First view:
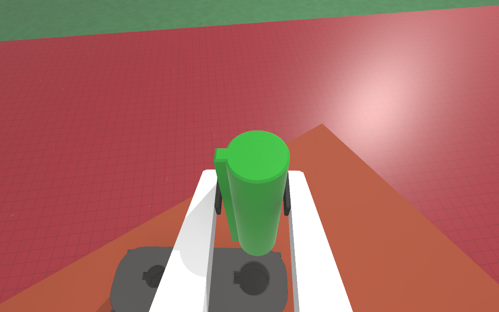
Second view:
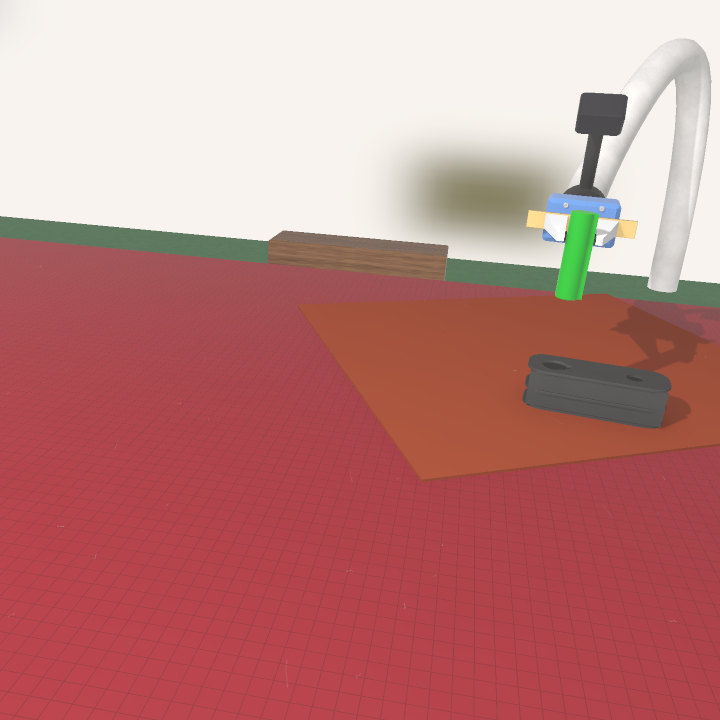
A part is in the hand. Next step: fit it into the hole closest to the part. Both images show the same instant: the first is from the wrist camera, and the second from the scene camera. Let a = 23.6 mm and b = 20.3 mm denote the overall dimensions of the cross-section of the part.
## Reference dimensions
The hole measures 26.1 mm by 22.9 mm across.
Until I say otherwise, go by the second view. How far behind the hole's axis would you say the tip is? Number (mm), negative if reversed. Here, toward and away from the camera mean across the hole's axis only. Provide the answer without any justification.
-8
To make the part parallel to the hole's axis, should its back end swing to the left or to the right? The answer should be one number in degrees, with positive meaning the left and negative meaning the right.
1
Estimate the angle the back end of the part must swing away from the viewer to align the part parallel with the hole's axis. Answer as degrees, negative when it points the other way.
1
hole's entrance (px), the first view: (253, 278)
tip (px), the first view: (257, 237)
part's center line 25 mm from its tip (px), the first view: (257, 219)
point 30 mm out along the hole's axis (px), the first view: (253, 269)
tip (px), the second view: (566, 297)
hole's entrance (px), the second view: (555, 365)
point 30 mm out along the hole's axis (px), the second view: (560, 335)
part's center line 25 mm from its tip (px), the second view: (571, 270)
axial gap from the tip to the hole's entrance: 70 mm
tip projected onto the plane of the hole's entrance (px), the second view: (553, 367)
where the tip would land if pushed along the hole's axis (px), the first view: (255, 266)
